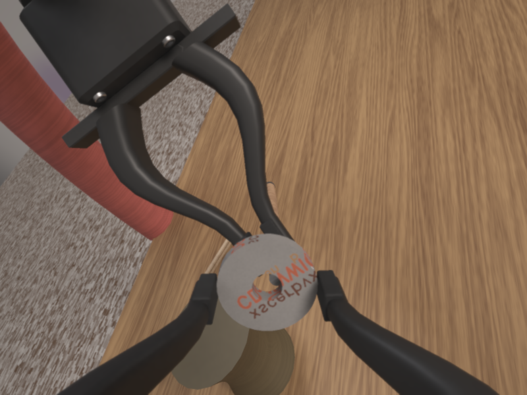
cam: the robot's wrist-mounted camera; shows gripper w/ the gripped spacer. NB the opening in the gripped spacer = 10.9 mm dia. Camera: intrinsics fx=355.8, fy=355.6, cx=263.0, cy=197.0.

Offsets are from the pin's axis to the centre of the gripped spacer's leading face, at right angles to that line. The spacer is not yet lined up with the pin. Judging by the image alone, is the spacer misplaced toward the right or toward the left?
Toward the left
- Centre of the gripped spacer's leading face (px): (267, 278)
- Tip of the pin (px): (277, 278)
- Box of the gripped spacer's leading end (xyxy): [218, 233, 314, 320]
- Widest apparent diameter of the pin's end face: 17 px
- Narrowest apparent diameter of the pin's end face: 15 px
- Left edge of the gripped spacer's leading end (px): (219, 281)
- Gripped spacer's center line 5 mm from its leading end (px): (267, 285)
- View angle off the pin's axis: 28 deg
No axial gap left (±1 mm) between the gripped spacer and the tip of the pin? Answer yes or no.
Yes
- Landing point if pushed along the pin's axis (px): (267, 278)
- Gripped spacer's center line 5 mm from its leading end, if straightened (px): (267, 285)
